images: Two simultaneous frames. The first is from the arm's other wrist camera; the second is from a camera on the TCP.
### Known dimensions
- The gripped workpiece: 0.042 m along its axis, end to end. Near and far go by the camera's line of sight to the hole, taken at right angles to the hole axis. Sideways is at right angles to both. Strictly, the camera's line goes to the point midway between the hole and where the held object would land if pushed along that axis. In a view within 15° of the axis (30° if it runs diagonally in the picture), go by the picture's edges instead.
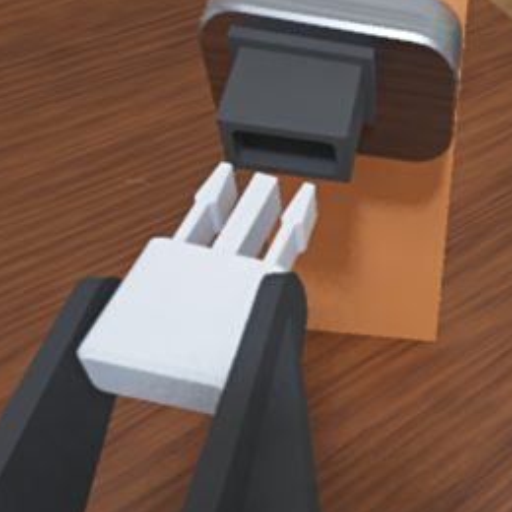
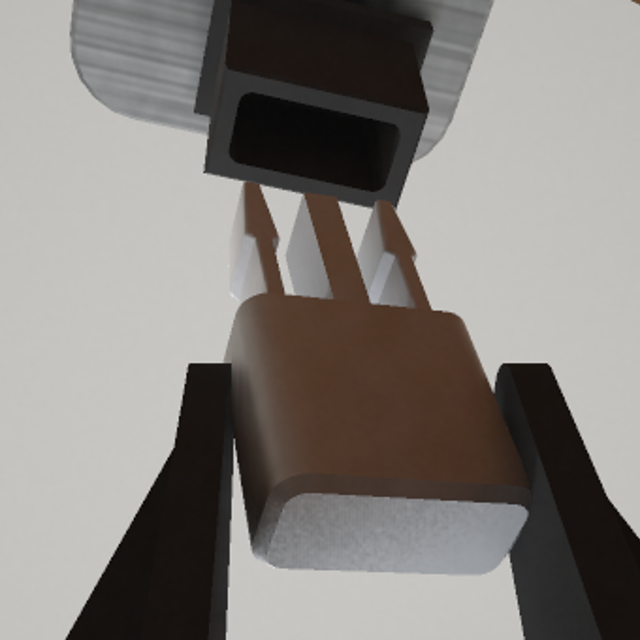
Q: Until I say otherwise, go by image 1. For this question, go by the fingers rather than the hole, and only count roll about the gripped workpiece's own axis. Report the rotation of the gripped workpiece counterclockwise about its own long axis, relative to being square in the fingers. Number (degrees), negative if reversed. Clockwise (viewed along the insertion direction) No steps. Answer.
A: -14
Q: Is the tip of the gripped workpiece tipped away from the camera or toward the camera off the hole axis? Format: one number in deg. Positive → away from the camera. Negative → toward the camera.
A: 0
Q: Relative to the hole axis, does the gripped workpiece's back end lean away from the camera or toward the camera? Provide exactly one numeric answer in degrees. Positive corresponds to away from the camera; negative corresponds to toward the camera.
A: 0
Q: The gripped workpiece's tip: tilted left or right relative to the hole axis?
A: Right
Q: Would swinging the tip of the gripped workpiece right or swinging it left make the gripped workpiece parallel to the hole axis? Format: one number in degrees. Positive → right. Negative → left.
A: -10
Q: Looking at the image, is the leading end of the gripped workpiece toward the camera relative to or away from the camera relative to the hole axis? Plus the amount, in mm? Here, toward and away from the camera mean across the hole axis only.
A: Toward, 3.0 mm
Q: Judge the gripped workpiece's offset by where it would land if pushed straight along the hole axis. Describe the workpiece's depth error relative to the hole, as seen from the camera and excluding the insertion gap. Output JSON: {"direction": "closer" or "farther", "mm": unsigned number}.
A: {"direction": "closer", "mm": 3.0}
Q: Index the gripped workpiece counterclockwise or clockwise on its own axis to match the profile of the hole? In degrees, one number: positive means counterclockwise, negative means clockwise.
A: 0
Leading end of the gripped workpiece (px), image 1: [270, 190]
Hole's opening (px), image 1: [285, 153]
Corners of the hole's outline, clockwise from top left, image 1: [230, 129], [334, 143], [337, 175], [237, 162]
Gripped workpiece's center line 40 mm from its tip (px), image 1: [165, 378]
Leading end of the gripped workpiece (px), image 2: [309, 224]
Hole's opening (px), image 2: [314, 143]
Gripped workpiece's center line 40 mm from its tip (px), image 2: [392, 518]
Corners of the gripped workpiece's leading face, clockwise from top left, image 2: [243, 181], [392, 201], [370, 262], [227, 246]
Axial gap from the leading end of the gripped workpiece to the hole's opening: 12.3 mm
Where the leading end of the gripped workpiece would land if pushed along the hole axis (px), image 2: [307, 169]
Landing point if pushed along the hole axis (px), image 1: [284, 140]
